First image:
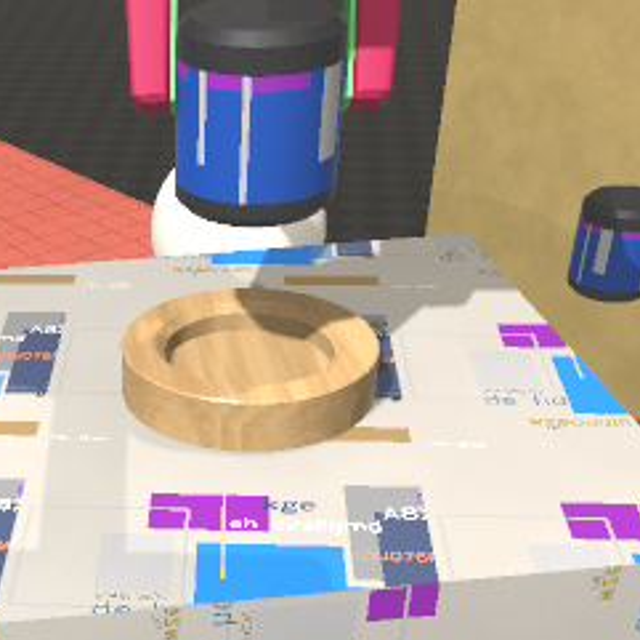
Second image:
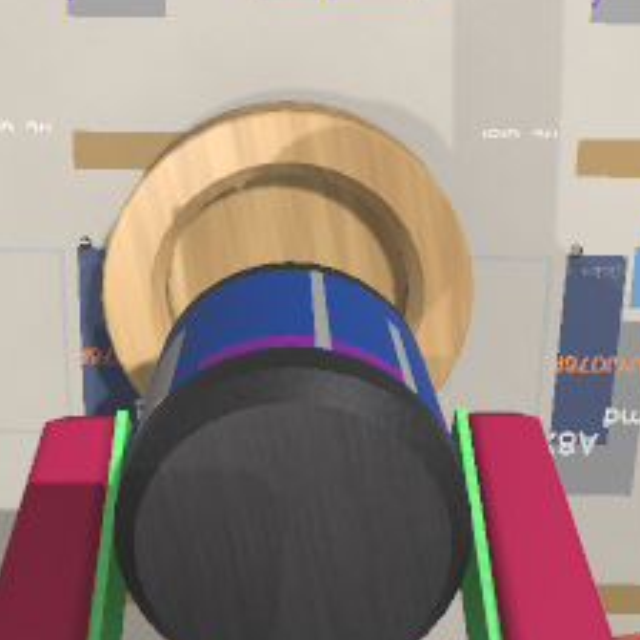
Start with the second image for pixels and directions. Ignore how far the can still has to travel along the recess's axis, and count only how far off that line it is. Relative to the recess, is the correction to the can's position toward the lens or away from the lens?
Toward the lens
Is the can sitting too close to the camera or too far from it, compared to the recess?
Too far
